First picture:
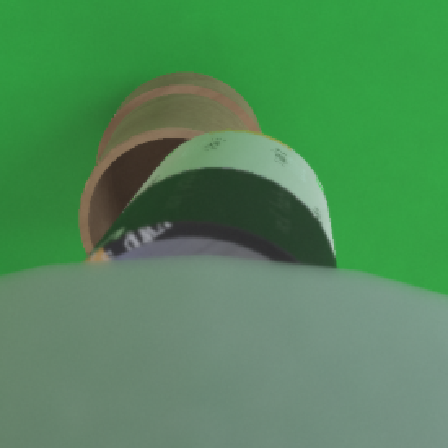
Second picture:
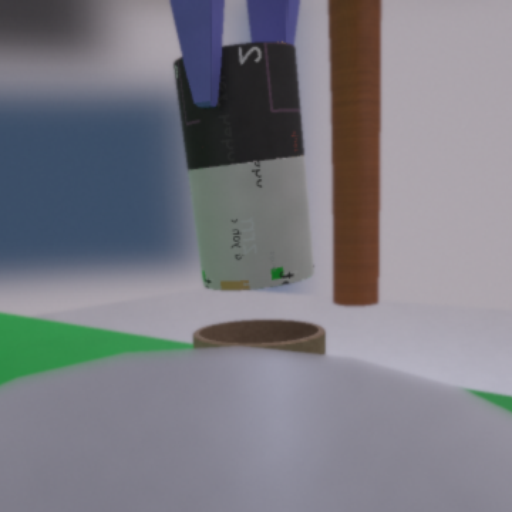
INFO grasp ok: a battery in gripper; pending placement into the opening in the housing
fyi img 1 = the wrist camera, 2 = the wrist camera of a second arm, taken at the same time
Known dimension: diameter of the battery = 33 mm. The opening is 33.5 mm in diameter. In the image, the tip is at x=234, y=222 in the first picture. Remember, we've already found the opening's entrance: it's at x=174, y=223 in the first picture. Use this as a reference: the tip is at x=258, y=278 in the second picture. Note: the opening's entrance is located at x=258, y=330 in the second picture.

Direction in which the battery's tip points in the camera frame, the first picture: [0.11, -0.29, 0.95]
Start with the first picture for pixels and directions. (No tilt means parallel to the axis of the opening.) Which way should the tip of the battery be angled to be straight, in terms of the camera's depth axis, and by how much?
Toward the camera, 2°
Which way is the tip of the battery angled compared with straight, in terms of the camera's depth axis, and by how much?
Away from the camera, 2°
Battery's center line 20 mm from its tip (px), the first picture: x=225, y=256
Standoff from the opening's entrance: 13.2 mm
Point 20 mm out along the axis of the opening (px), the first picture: x=169, y=259
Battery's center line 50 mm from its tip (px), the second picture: x=238, y=99
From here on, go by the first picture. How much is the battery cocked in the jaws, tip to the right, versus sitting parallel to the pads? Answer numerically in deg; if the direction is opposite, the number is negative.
+6
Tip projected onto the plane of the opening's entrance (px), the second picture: x=259, y=322
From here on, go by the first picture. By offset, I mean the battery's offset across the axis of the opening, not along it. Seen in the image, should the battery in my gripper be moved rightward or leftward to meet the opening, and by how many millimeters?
Leftward, 10.9 mm
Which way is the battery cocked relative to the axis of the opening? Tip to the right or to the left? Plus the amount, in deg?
Right, 6°
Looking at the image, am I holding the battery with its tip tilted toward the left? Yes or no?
No
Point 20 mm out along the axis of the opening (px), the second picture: x=256, y=258
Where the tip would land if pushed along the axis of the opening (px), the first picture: x=232, y=200
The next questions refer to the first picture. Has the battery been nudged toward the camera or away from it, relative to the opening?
Toward it
